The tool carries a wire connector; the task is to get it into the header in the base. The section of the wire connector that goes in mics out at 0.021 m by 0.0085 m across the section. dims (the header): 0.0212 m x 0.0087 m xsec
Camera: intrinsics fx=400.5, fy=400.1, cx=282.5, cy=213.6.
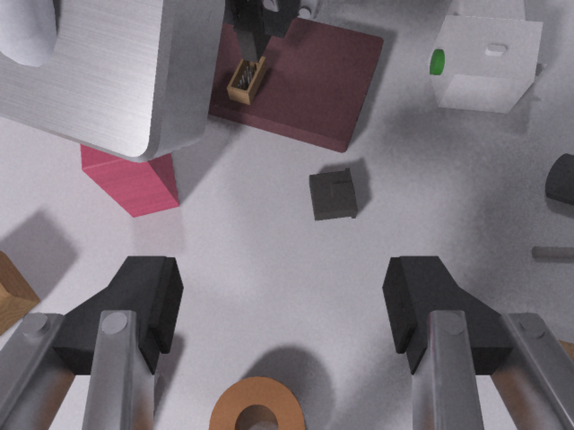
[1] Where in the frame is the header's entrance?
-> (246, 72)
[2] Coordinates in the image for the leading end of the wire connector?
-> (258, 44)
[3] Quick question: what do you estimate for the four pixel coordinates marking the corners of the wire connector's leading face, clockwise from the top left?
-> (258, 26), (274, 30), (258, 63), (241, 59)
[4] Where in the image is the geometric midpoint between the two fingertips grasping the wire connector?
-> (254, 20)
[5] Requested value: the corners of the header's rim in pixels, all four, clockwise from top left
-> (246, 54), (262, 58), (246, 91), (230, 86)
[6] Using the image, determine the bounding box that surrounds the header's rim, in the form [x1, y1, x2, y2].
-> [230, 54, 262, 91]
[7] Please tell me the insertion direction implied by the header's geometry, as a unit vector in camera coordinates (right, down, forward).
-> [0.04, 0.37, 0.93]
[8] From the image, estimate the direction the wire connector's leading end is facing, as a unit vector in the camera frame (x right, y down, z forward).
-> [0.07, 0.35, 0.93]
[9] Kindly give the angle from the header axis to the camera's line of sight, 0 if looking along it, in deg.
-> 42°
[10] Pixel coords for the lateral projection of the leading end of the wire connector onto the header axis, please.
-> (243, 55)
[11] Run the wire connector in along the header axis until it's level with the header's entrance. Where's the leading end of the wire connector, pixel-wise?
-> (260, 62)
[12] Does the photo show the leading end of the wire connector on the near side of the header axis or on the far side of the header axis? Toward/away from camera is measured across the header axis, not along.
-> Far side
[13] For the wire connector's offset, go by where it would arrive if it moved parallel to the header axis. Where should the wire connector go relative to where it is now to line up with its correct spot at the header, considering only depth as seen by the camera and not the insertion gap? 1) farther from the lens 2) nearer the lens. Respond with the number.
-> 2
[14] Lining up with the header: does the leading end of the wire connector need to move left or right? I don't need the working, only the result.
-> Left
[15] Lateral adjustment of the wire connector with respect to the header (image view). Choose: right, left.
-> Left
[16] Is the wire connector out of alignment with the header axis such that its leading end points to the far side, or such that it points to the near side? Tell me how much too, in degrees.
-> 0°
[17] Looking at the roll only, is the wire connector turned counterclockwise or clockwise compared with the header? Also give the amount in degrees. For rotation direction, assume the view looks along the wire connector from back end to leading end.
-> Clockwise, 1°
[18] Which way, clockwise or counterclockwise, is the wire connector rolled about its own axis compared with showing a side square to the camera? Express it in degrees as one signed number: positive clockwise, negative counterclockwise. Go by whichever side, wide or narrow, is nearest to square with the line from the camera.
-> +30
